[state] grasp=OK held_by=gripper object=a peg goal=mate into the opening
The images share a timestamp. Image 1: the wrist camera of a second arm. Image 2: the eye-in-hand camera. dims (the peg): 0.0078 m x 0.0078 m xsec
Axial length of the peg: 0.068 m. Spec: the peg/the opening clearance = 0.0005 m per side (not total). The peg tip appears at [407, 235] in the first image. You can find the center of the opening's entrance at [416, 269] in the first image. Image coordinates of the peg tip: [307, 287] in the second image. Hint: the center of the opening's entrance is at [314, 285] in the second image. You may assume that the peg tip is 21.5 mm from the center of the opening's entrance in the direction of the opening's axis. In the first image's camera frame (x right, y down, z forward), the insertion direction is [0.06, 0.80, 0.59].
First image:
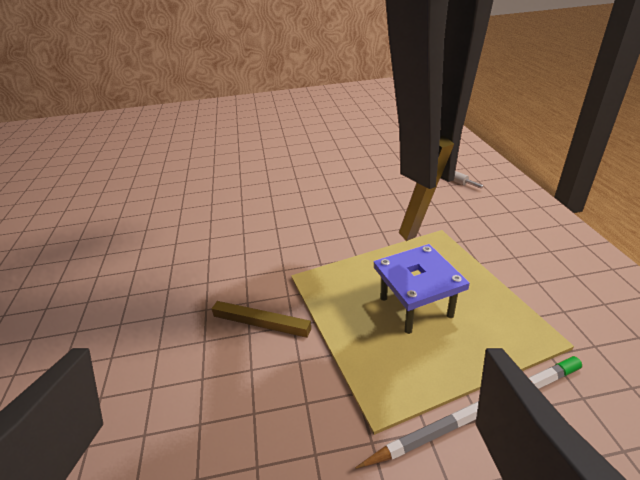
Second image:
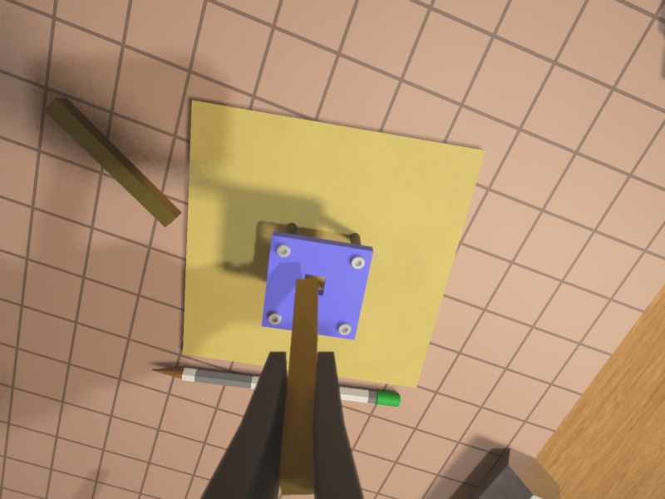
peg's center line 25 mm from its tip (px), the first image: [418, 205]
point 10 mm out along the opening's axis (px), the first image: [417, 257]
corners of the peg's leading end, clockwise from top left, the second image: [296, 278], [317, 278], [318, 294], [297, 295]
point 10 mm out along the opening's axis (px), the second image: [312, 296]
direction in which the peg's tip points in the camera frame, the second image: [-0.02, -0.58, 0.81]
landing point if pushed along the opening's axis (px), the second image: [311, 264]
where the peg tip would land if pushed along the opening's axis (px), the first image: [405, 262]
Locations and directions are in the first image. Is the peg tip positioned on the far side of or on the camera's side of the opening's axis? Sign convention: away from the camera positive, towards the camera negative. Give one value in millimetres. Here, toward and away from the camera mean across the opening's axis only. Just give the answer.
6.3
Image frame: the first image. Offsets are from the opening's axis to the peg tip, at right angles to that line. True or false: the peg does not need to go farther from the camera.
True
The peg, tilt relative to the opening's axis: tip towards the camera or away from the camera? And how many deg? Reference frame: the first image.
10° away
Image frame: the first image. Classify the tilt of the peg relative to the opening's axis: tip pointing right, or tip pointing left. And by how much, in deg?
12° left
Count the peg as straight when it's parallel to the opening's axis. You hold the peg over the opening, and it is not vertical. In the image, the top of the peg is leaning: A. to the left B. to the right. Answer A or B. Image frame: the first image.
B
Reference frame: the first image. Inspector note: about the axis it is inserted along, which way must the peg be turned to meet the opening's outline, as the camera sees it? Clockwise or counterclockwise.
clockwise
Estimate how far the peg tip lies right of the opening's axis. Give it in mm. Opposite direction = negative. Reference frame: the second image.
-2.4
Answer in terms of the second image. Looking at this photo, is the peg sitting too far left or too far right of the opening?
It's sitting too far left.
